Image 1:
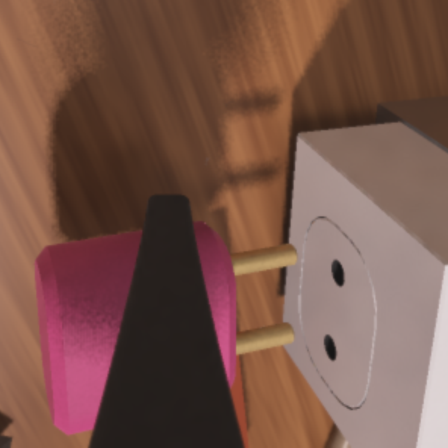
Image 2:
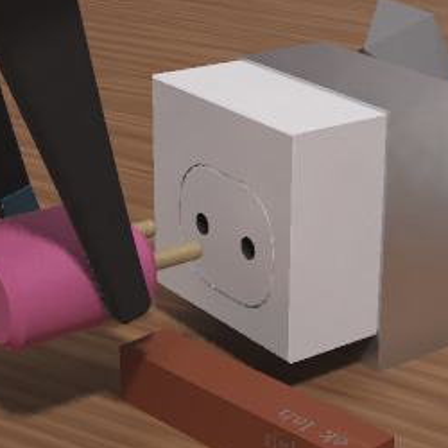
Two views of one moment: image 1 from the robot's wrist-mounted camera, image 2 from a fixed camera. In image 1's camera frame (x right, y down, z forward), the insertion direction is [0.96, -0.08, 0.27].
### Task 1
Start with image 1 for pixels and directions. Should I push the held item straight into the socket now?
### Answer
No. Shift the held item 0.0049 m toward the bottom of the picture and 0.0036 m to the far side. Then slide it straight in.

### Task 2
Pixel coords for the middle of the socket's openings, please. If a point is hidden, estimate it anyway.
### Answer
(334, 311)

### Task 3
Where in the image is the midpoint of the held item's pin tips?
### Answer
(292, 293)

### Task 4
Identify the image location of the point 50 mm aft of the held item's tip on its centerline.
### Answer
(55, 340)

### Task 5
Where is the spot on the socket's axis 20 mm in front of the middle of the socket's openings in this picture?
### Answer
(247, 326)

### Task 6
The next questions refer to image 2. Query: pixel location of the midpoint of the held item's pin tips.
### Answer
(175, 238)

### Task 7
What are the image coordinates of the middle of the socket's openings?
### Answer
(224, 235)

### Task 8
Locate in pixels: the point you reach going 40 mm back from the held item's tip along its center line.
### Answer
(24, 279)

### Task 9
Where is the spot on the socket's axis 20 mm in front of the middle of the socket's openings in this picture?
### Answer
(153, 254)

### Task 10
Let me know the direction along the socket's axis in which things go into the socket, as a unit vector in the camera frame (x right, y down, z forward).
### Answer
[0.75, -0.20, 0.63]

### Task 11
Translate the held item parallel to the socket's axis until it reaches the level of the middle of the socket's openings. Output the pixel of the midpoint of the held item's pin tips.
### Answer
(210, 229)

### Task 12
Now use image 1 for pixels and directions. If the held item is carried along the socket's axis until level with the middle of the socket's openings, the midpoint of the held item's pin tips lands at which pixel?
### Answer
(335, 286)

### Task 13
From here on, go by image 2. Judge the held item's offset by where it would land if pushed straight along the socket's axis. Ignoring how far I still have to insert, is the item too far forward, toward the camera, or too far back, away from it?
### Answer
It's too far back.
